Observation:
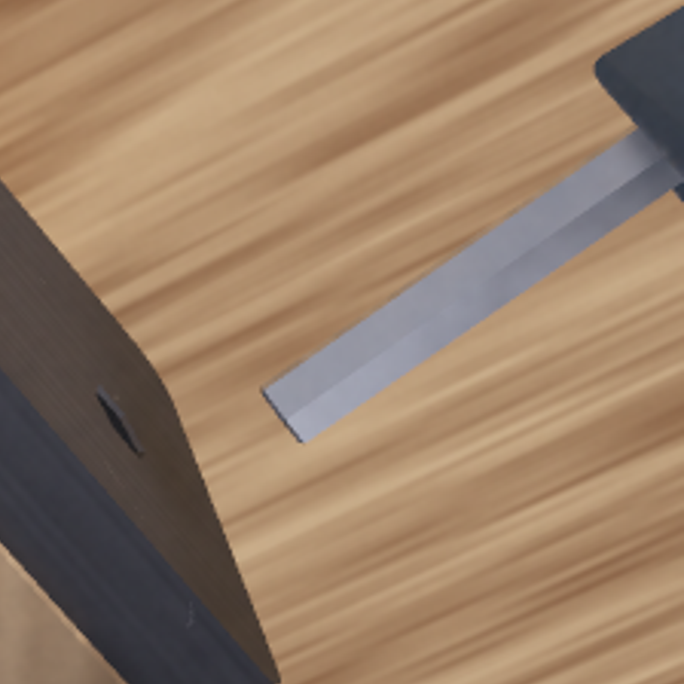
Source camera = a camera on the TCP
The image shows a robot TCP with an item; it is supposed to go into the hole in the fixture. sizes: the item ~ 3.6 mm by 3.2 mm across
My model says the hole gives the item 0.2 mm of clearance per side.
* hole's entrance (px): [119, 421]
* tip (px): [279, 416]
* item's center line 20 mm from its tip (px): [626, 174]
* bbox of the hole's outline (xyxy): [97, 390, 141, 454]
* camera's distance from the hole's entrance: 10.7 cm
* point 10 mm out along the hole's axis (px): [285, 317]
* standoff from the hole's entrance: 7.2 mm
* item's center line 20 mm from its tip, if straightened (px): [645, 191]
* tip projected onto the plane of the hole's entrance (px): [156, 491]
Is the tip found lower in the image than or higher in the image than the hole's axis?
lower
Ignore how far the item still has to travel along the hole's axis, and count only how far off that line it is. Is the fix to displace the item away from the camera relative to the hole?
Yes
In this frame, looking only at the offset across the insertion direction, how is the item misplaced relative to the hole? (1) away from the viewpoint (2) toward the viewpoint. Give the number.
2
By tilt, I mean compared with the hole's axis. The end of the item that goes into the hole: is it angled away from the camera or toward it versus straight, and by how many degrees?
Toward the camera, 5°
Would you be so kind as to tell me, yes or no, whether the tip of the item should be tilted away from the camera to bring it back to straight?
Yes
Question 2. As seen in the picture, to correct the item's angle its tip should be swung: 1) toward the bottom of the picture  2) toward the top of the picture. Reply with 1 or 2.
2
